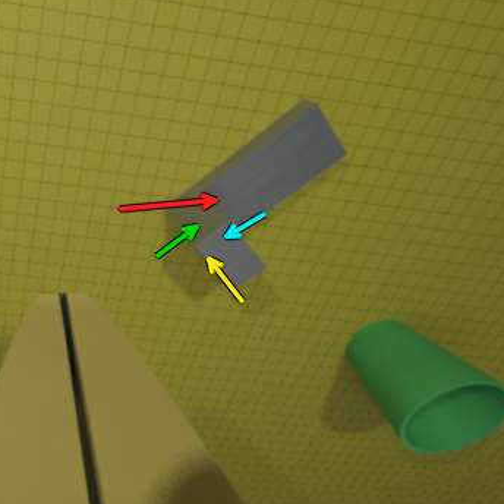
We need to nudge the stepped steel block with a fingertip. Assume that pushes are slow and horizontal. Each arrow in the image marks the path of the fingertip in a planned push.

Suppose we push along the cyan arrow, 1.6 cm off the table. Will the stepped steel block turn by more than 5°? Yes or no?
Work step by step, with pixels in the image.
The push goes from (264, 214) to (226, 236).
In the image, it goes mostly left.
The center of mass is at (237, 205).
The push's line passes below the center of mass.
Pushing left, below the center of mass, turns it clockwise.
Answer: Yes
